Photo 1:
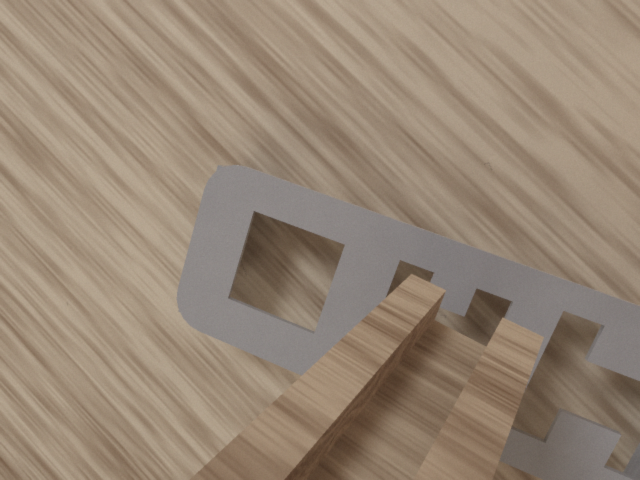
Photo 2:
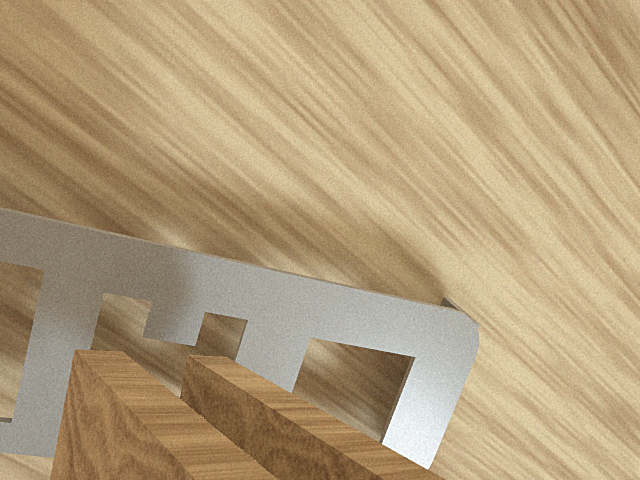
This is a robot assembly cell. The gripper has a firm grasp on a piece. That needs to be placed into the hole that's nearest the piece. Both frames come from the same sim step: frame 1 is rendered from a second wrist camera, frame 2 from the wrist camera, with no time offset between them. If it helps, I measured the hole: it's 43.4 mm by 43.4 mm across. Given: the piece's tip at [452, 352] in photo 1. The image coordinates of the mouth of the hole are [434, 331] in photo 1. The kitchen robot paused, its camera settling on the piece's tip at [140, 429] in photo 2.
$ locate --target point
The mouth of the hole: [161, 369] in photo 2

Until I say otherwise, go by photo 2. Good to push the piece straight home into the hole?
Not yet. Swing the piece's back end 19° to the left and 14° further from the camera, pivoting on its tip. Move the piece 4.8 mm to the right and 3.1 mm nearer to the camera. Then guide it straight in.
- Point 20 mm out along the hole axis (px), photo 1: [435, 351]
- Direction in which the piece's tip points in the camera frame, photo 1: [0.56, -0.31, 0.77]
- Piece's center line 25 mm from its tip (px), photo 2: [174, 466]
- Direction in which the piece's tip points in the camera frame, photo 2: [-0.57, -0.07, 0.82]
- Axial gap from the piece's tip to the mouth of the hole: 25.9 mm
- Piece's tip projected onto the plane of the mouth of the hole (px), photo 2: [144, 378]
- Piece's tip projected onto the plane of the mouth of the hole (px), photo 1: [448, 326]
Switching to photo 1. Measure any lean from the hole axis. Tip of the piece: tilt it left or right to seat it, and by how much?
Left by 22°
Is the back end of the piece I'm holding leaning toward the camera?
No.
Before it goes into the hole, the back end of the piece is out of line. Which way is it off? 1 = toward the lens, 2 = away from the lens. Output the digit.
2
